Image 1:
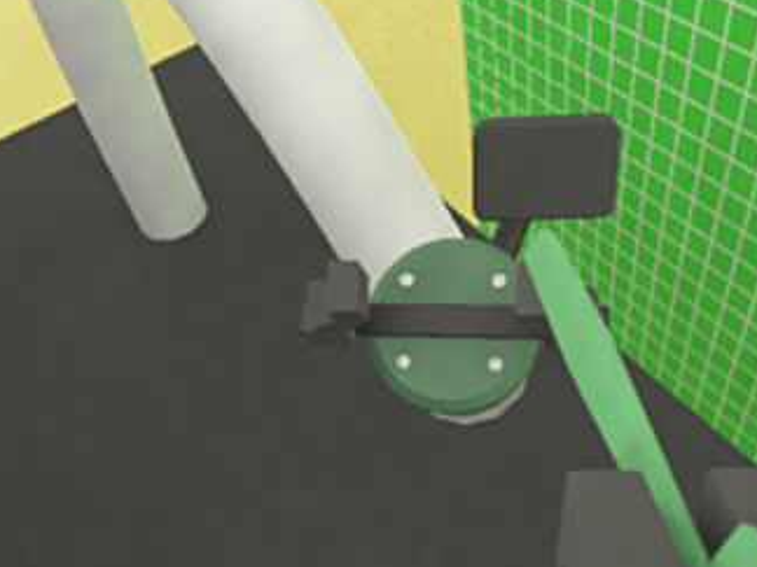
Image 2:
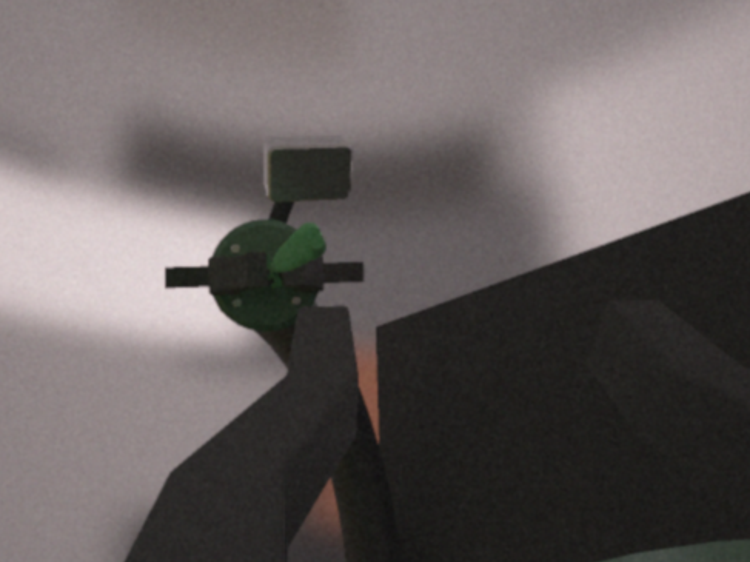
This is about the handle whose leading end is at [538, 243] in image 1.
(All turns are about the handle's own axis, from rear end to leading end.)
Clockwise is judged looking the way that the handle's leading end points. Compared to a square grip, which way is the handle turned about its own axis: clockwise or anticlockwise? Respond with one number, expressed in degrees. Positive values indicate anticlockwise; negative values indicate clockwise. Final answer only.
-23

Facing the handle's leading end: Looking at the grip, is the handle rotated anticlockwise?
Yes

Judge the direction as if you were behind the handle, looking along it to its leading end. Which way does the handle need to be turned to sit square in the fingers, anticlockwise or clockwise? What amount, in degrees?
Anticlockwise, 23°
